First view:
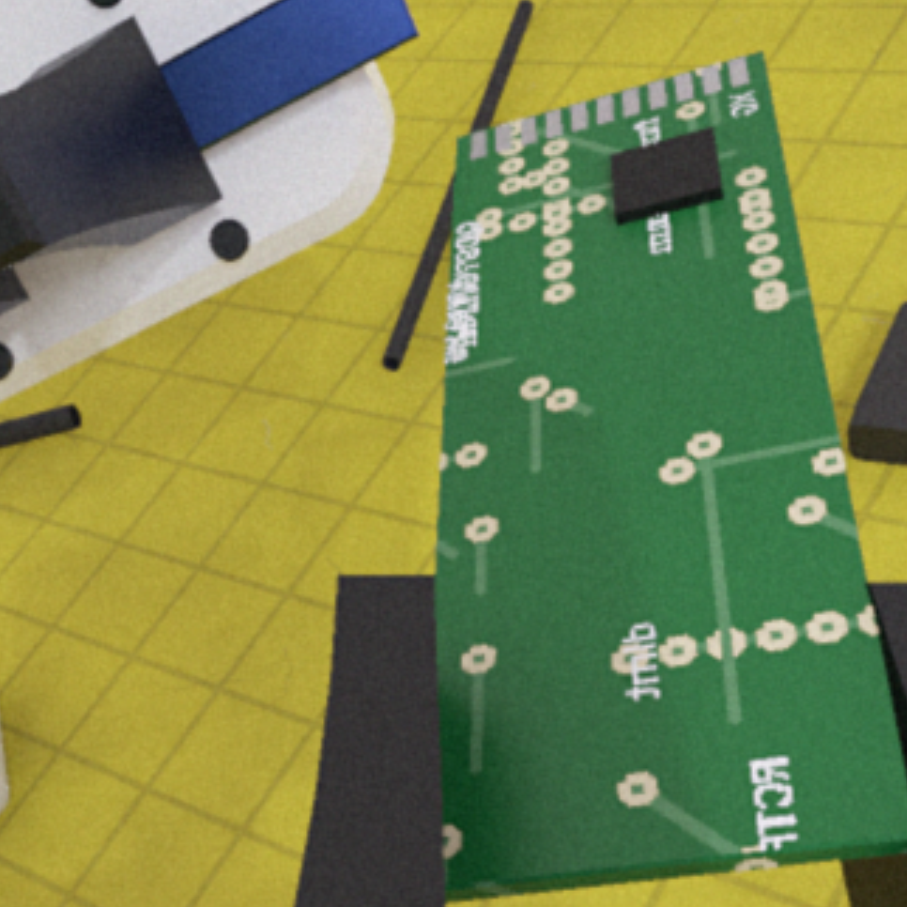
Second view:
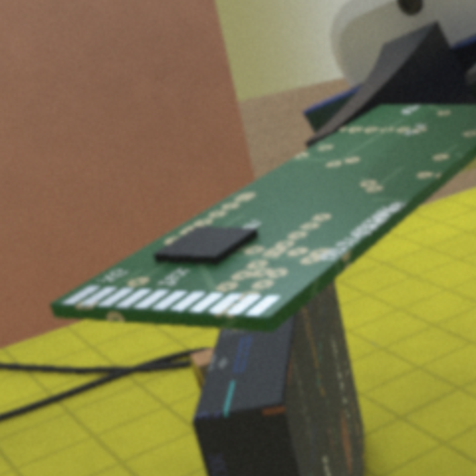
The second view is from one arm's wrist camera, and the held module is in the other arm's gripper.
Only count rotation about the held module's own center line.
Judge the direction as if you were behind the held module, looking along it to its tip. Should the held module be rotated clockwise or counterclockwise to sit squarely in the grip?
Clockwise

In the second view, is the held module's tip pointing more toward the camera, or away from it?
Toward

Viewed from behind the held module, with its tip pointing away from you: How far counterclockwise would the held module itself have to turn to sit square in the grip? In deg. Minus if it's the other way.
-20

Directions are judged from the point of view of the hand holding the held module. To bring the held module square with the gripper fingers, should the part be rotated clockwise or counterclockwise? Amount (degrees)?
20° clockwise

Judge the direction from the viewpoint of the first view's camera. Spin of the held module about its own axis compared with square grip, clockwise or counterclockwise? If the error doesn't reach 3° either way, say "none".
Counterclockwise
